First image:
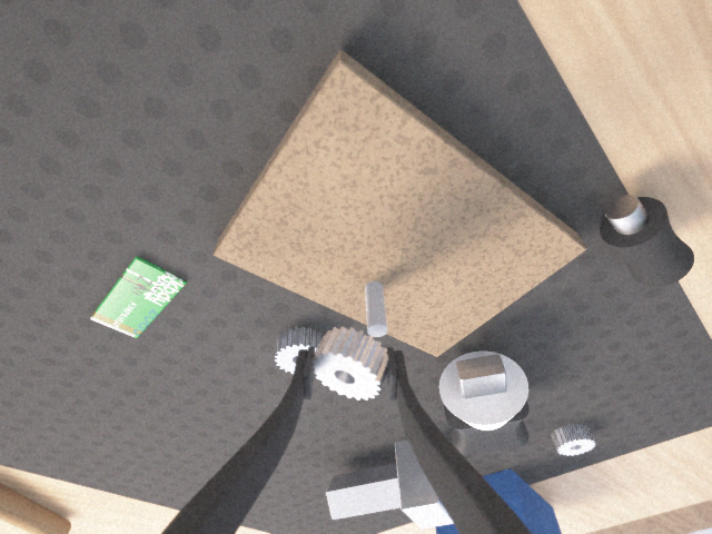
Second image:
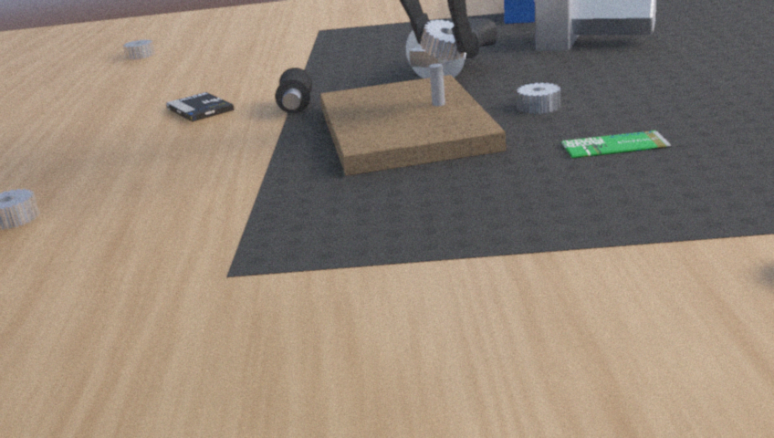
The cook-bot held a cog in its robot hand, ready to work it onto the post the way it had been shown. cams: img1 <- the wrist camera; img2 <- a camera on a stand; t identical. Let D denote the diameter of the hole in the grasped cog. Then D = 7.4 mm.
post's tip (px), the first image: (377, 330)
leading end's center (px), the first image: (356, 351)
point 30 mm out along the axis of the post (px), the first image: (383, 408)
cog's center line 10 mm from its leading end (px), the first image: (345, 376)
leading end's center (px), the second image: (442, 48)
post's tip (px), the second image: (435, 65)
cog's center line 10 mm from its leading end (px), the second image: (446, 32)
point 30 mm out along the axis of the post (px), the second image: (431, 9)
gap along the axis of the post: 10.5 mm
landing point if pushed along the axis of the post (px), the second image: (443, 68)
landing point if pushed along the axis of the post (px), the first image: (355, 326)
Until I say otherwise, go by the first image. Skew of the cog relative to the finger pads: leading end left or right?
right
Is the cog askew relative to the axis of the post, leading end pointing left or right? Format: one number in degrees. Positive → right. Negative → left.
22
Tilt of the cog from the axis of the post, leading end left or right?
right
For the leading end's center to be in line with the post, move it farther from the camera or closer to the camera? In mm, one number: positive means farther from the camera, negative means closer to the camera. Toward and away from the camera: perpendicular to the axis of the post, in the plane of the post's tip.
2.8
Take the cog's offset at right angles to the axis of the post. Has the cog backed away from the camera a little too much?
No
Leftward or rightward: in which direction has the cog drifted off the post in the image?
Leftward
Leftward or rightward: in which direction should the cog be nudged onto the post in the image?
Rightward
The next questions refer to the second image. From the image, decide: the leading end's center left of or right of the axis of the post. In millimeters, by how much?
right, 4.2 mm
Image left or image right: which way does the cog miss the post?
Image right
